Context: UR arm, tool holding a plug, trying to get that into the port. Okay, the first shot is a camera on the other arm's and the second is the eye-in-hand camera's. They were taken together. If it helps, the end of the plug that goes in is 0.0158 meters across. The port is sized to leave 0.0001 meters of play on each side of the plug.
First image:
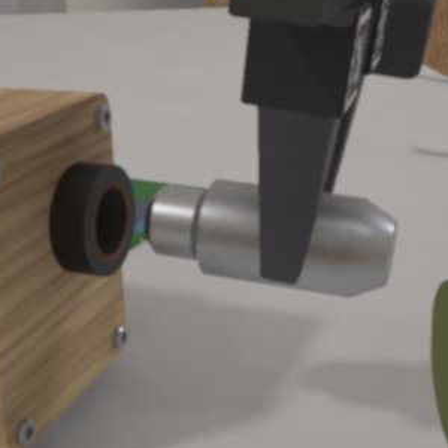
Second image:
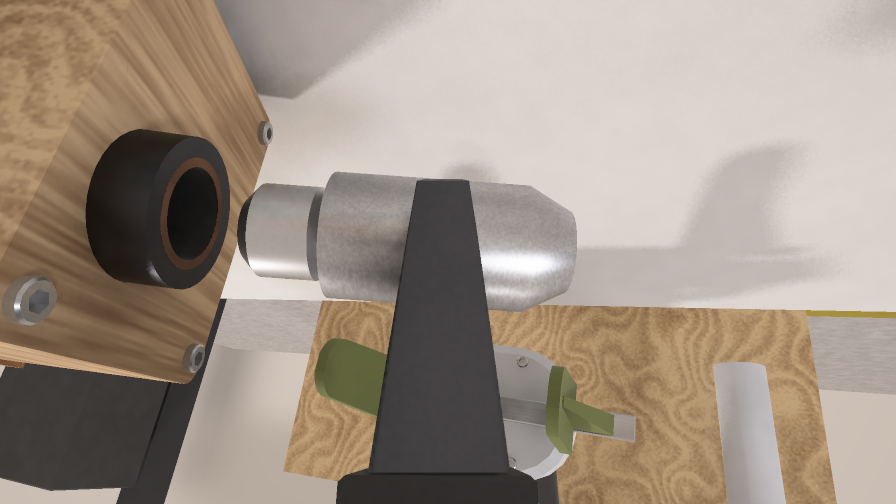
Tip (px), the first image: (153, 218)
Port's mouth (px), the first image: (111, 221)
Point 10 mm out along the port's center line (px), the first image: (151, 225)
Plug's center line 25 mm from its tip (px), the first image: (260, 234)
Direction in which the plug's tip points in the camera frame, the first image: [-0.95, -0.16, 0.28]
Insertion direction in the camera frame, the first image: [-0.93, -0.13, 0.34]
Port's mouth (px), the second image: (194, 214)
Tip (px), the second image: (251, 229)
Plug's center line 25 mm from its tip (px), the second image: (399, 239)
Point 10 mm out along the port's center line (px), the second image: (252, 222)
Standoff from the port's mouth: 10.4 mm
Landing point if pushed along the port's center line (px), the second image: (190, 220)
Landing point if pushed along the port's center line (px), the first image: (112, 214)

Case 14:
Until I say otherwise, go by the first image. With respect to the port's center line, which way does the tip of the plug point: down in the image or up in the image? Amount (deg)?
2° up

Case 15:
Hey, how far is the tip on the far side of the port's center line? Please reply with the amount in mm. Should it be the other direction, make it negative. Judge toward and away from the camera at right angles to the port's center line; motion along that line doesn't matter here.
0.0

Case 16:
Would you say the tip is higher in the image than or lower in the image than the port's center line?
Higher

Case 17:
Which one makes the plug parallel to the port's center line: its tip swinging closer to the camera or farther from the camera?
Farther

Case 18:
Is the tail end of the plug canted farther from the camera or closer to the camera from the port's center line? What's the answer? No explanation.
Farther

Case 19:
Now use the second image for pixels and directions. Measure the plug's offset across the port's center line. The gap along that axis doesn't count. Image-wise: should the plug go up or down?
Up
